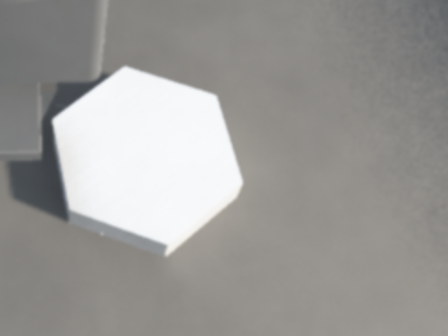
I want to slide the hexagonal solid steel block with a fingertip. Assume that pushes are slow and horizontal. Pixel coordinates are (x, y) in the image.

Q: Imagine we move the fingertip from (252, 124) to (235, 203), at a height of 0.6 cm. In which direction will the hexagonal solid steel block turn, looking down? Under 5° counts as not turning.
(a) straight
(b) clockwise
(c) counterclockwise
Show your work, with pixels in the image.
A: In the image, it goes mostly down.
The center of mass is at (143, 158).
The push's line passes right of the center of mass.
Pushing down, right of the center of mass, turns it clockwise.
Answer: b
